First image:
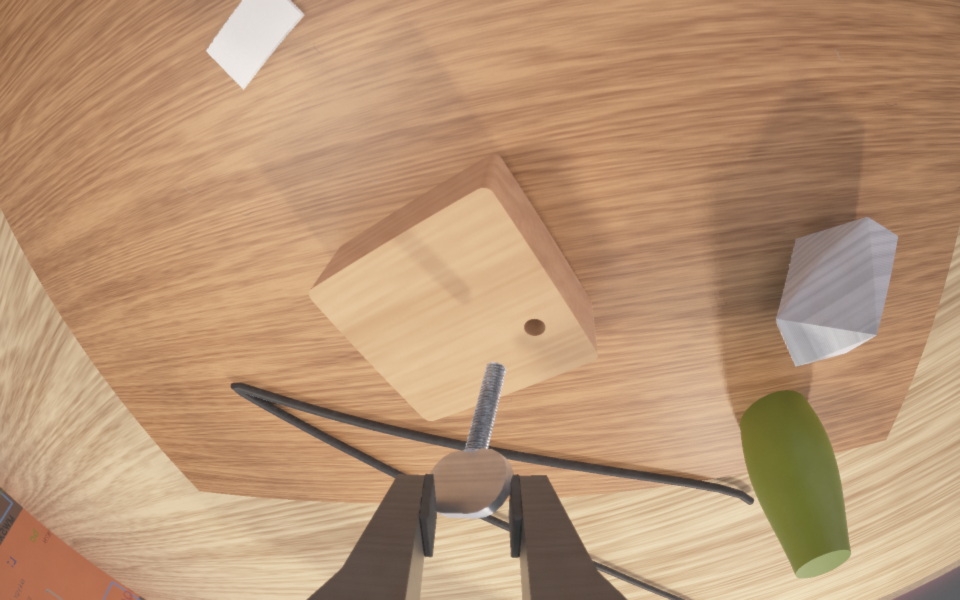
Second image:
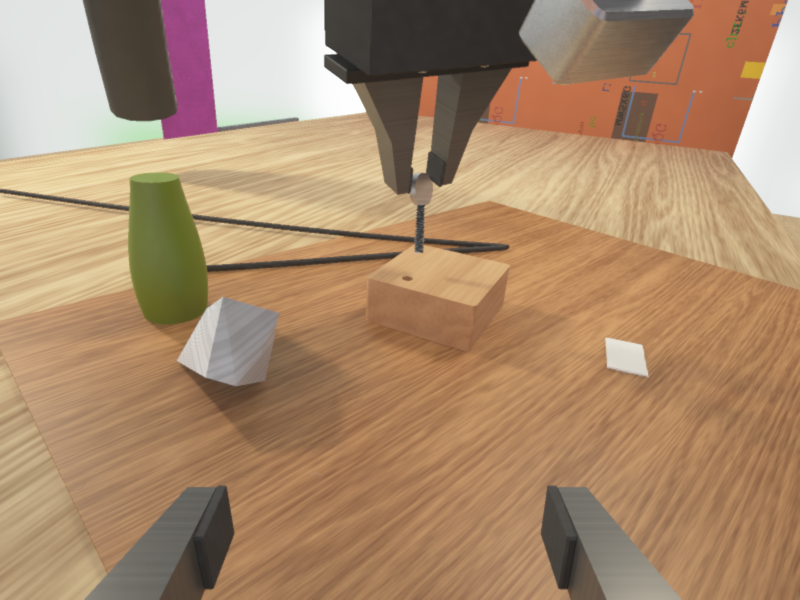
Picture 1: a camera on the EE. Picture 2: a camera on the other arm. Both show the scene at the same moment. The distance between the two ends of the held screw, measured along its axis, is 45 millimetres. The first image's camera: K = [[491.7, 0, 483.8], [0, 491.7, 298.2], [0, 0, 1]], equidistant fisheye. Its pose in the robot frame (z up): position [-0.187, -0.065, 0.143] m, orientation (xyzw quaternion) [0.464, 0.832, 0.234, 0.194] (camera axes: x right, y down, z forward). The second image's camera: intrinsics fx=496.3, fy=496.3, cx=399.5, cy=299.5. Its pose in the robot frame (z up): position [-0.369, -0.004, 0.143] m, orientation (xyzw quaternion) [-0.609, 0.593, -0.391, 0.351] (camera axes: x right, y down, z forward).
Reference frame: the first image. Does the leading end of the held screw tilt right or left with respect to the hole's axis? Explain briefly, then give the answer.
Leading end at (496, 367)
30 mm back along its center line: (472, 462)
If it were straight, that would be at (485, 450)
The difference has a component of 12.4 px left
At about 4.02 px/mm, that's 12.4 / 4.02 = 3.1 mm
Its tail end leans asin(3.1 / 30) = 6° that way, so its leading end points right
Answer: Right

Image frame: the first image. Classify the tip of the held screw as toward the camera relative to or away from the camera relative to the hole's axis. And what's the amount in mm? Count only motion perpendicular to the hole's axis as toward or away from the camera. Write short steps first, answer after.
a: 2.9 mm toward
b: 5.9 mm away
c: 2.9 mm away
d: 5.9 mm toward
The first image: leading end at (496, 367), hole at (534, 327)
The second image: leading end at (418, 252), hole at (407, 278)
Let g be the gap along the axis, d the offset away from the first image's camera, and s the offset to the right in the first image
s ≈ -10.2 mm
In the first image it looks 11.9 mm out along the axis: 0.62 g + 0.79 d + 0.04 s = 11.9
In the second image it looks 15.4 mm out along the axis: 0.91 g + 0.35 d - 0.21 s = 15.4
Solving: g = 12.3 mm, d = 5.9 mm
Answer: b

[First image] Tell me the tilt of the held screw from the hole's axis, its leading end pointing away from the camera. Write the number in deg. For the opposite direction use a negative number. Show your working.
Leading end at (496, 367)
30 mm back along its center line: (472, 462)
If it were straight, that would be at (485, 450)
The difference has a component of 16.8 px away from the camera
At about 2.35 px/mm, that's 16.8 / 2.35 = 7.1 mm
Its tail end leans asin(7.1 / 30) = 14° that way, so its leading end points toward the camera
Answer: -14
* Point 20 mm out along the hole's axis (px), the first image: (532, 373)
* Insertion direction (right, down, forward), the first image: [0.11, -0.57, 0.82]
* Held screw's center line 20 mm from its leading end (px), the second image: (420, 217)
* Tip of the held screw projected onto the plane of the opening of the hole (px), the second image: (417, 271)
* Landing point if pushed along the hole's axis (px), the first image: (499, 340)

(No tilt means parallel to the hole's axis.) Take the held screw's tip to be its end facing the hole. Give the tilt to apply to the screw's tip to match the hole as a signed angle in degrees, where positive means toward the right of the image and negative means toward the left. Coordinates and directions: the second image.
-2°

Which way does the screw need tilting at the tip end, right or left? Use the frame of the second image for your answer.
Left
